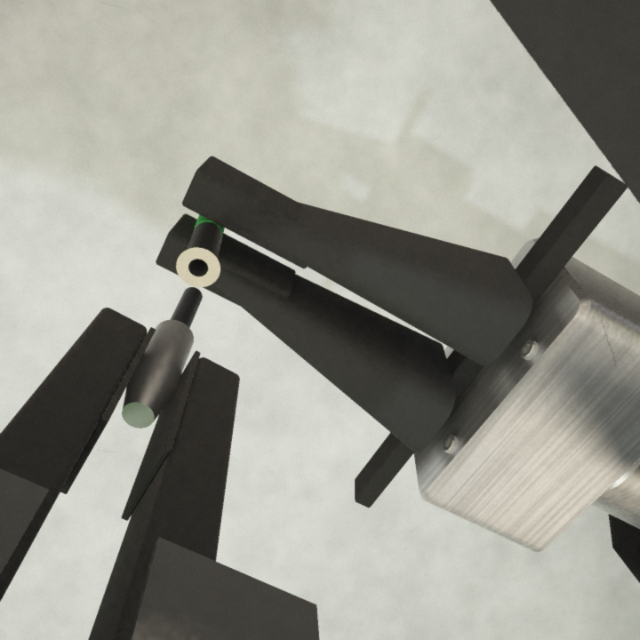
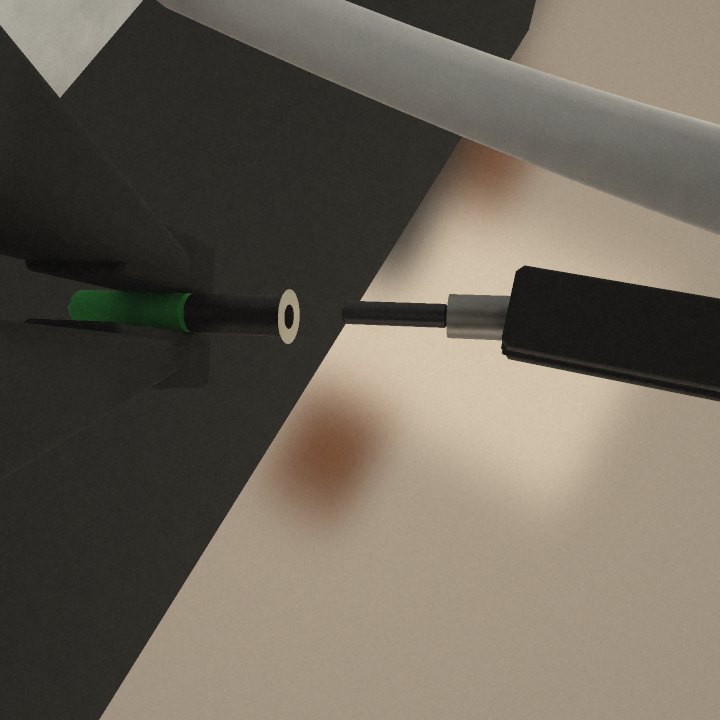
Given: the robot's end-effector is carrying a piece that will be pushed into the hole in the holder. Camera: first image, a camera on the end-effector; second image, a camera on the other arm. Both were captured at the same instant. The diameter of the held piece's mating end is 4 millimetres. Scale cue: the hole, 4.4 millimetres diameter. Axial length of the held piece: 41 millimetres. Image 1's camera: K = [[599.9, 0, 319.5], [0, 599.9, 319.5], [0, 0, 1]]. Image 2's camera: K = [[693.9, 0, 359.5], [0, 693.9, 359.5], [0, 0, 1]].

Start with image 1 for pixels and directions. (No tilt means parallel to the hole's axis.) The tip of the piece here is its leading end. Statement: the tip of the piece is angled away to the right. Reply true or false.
true
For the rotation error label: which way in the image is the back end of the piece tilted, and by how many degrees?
Left, 4.1°
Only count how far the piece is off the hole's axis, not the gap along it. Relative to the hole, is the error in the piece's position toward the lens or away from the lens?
Away from the lens
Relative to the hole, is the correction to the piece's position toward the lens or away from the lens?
Toward the lens
